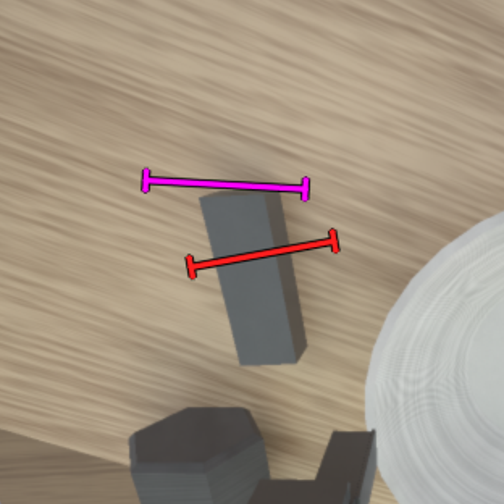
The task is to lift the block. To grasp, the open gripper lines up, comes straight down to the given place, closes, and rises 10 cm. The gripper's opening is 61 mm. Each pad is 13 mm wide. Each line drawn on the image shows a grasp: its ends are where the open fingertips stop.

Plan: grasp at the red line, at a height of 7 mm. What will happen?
It's held firmly, and lifts cleanly.
